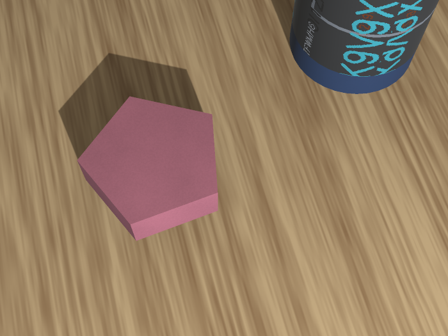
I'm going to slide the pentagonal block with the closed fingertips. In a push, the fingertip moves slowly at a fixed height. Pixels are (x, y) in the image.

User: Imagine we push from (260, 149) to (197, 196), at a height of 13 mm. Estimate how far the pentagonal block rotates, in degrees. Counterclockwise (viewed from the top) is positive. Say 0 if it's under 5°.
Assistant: -27
